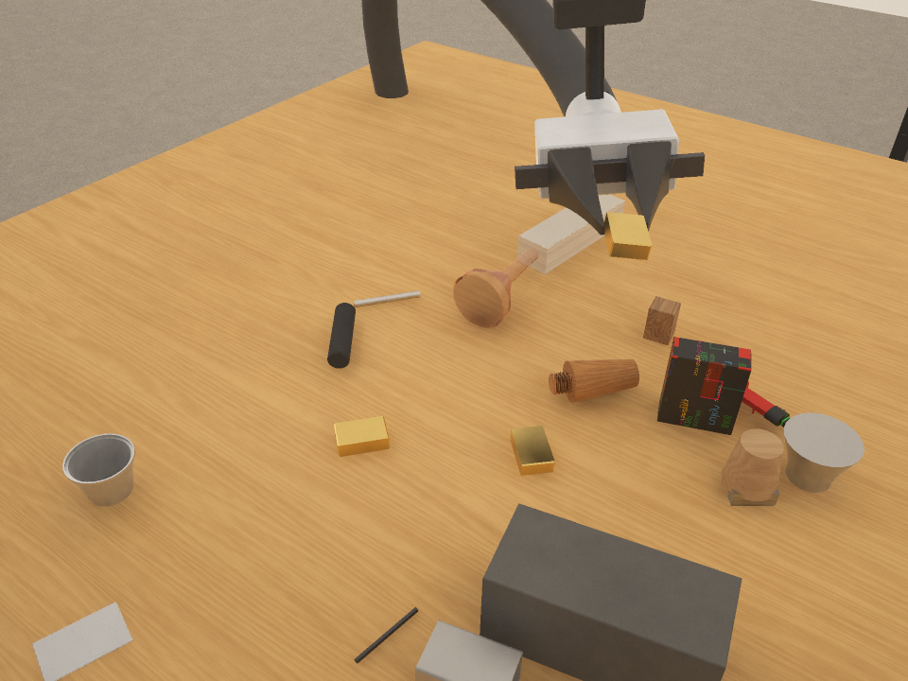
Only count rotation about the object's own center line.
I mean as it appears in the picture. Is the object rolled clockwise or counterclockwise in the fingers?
Clockwise

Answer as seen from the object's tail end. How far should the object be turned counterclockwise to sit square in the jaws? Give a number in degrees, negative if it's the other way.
-11

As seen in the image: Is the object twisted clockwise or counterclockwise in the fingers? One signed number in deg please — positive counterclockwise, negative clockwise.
-11
